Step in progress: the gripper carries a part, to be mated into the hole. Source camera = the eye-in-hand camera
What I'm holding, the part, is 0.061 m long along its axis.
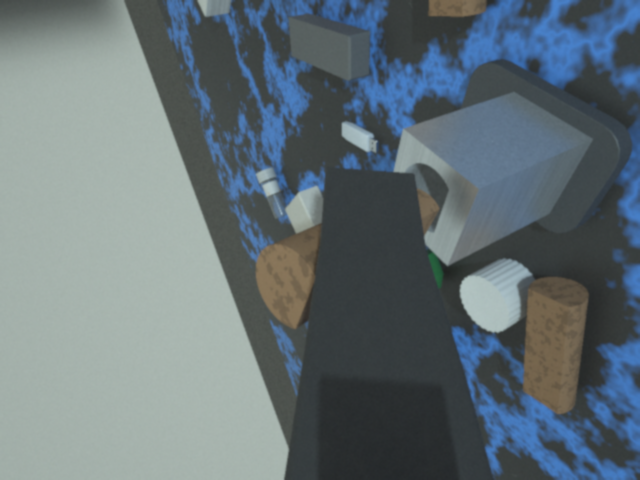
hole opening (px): [425, 198]
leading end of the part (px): [412, 219]
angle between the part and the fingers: 44°
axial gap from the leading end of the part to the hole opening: 10.8 mm
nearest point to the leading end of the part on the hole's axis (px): [402, 208]
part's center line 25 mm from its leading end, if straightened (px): [352, 246]
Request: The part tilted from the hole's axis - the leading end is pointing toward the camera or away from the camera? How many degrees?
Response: 20° away
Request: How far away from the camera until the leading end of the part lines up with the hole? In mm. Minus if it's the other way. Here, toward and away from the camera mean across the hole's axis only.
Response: +2.6
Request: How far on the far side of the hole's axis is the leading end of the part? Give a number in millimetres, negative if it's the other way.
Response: -2.6
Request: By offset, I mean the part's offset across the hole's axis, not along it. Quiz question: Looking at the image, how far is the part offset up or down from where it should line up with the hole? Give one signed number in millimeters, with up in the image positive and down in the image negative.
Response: -4.9 mm
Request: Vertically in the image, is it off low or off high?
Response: Low
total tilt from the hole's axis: 21°
